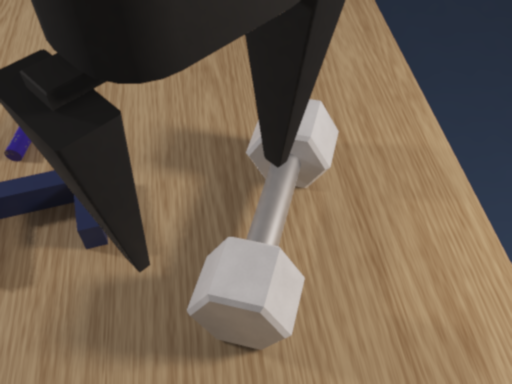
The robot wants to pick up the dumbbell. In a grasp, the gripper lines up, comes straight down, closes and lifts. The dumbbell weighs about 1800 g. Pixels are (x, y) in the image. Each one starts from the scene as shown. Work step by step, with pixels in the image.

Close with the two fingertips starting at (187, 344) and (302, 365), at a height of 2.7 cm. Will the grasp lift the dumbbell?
Way in: clear.
Between the pads: nothing. They close 0.9 cm to the side of it.
Answer: No

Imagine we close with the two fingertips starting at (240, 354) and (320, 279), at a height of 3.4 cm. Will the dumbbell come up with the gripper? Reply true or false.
Way in: clear.
The fingers overlap it by 2.8 cm from their tips.
They meet a corner or a slope.
That's too steep for friction to hold.
Answer: false
